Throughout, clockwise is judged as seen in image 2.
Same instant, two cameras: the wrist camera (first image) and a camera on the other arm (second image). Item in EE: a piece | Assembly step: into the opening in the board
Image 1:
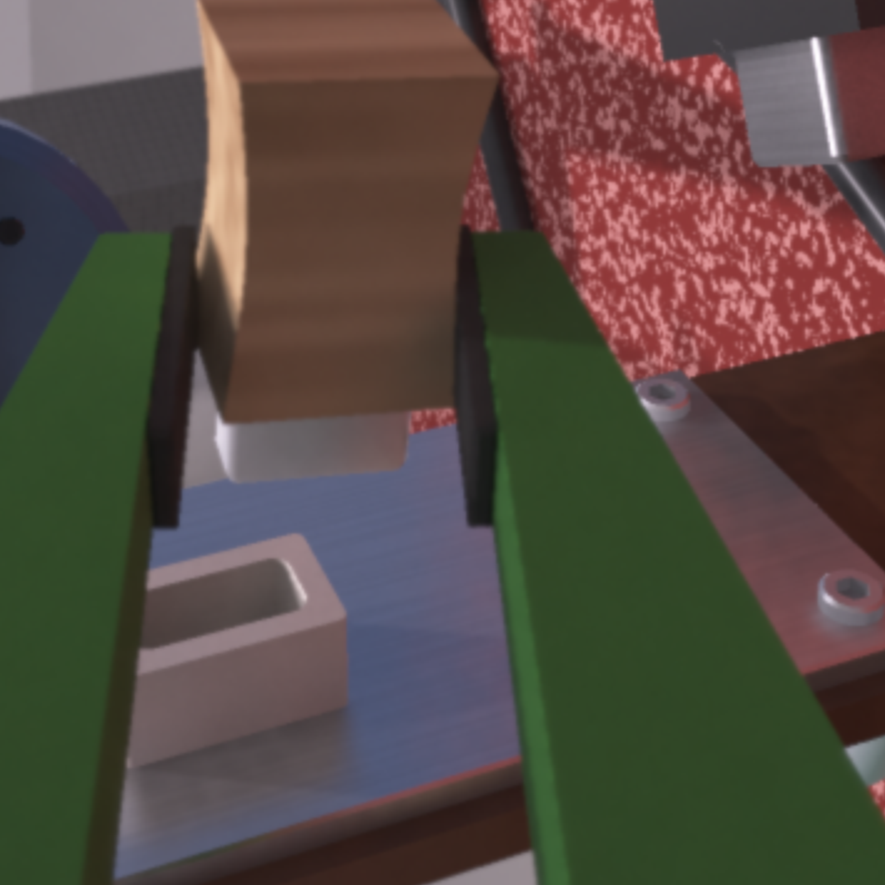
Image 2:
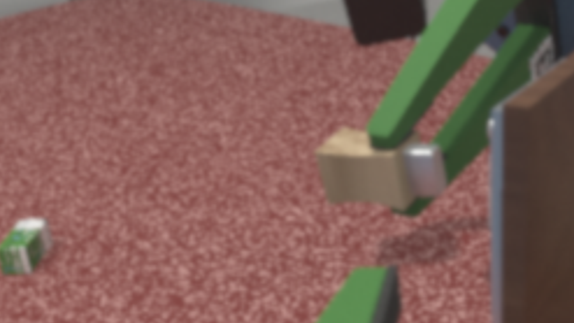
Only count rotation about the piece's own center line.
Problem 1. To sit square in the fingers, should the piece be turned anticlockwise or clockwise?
anticlockwise
